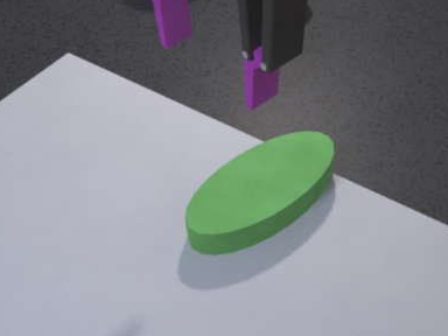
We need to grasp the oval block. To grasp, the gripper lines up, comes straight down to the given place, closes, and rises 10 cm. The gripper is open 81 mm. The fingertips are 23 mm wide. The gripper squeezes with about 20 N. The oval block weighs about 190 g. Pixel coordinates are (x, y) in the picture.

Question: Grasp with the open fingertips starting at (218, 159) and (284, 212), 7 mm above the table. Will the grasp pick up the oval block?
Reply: No
